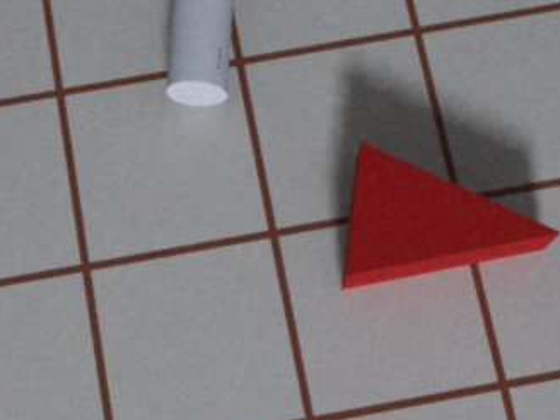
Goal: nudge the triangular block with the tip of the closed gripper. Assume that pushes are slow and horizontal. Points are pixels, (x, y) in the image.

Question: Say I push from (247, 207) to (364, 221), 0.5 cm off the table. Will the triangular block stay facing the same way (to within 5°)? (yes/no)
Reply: yes
